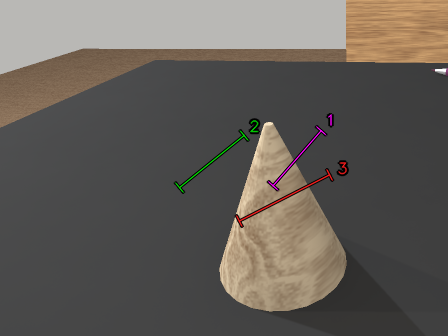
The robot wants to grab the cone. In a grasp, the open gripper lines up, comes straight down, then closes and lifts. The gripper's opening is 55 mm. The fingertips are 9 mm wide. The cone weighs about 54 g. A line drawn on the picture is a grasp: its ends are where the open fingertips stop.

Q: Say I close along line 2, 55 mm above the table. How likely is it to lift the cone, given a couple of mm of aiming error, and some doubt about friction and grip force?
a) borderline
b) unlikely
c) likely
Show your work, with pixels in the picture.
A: Open fingertips: (179, 187) and (244, 135)
Way in: clear.
Between the pads: nothing. They close 16 mm to the side of it.
Answer: b
